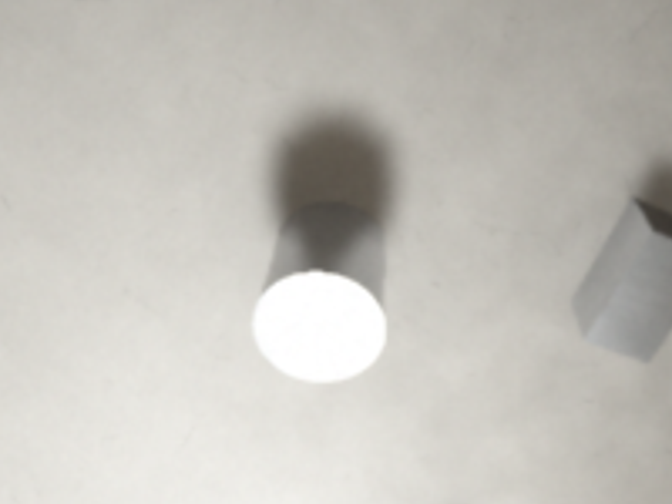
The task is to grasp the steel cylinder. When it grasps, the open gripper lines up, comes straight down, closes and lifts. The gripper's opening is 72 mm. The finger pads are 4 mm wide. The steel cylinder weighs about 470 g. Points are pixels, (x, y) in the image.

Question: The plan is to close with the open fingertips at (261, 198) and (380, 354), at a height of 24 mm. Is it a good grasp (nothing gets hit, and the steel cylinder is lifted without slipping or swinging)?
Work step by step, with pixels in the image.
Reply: Way in: clear.
The fingers overlap it by 25 mm from their tips.
Width at the pads: 39 mm
Once gripped, the pads press on it head-on.
Weight: about 470 g
Center of mass: (325, 286), 1 mm horizontally from the middle of where it's gripped
The pads can hold that.
Answer: Yes
